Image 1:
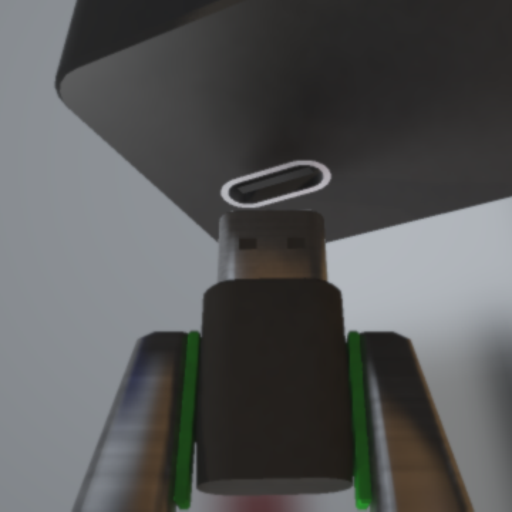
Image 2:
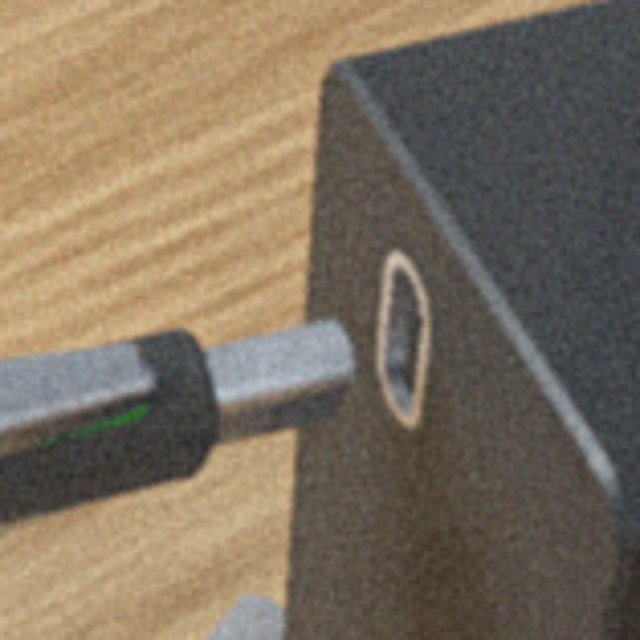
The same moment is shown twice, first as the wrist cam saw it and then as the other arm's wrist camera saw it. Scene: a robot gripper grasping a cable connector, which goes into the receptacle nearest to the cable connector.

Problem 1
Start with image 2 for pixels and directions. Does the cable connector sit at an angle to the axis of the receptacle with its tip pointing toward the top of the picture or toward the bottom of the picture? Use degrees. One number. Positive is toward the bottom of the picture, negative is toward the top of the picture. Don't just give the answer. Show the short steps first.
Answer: Tip at [330, 370]
10 mm back along its center line: [210, 398]
If it were straight, that would be at [211, 400]
The difference has a component of 2.4 px toward the top of the picture
At about 12.72 px/mm, that's 2.4 / 12.72 = 0.2 mm
Its rear end leans asin(0.2 / 10) = 1° that way, so its tip points toward the bottom of the picture
Answer: 1

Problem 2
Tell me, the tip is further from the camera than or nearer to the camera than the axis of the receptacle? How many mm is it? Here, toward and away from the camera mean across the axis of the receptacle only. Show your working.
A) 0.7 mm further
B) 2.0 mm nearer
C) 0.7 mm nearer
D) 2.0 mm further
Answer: Image 2: tip at [330, 370], receptacle at [403, 341]
Image 1: tip at [271, 219], receptacle at [275, 184]
Let g be the gap along the axis, d the offset away from image 2's camera, and s the offset downward in image 2
s ≈ 0.8 mm
In image 2 it looks 6.1 mm out along the axis: 0.94 g + 0.33 d = 6.1
In image 1 it looks -0.5 mm across the axis (right is positive): 0.97 d + 0.23 s = -0.5
Solving: g = 6.7 mm, d = -0.7 mm
Answer: C

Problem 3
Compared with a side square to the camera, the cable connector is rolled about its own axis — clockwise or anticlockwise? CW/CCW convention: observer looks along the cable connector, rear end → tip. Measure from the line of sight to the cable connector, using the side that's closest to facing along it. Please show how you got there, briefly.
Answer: Across its tip, its midline runs from [319, 337] to [341, 403]
Square to the camera, that would run from [321, 335] to [339, 404]
So it's rolled about 14° anticlockwise
Answer: anticlockwise

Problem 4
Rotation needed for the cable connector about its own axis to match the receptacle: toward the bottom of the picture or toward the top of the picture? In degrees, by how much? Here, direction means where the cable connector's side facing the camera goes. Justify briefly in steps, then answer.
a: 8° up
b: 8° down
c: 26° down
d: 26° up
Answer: Across its tip, its midline runs from [319, 337] to [341, 403]
Matched to the receptacle, that would run from [317, 345] to [343, 395]
So it's rolled about 26° toward the bottom of the picture
Answer: d
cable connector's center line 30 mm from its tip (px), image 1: [274, 440]
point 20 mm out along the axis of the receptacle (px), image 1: [275, 308]
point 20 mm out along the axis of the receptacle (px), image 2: [168, 402]
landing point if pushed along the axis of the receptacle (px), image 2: [408, 350]
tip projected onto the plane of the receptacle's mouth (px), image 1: [271, 181]
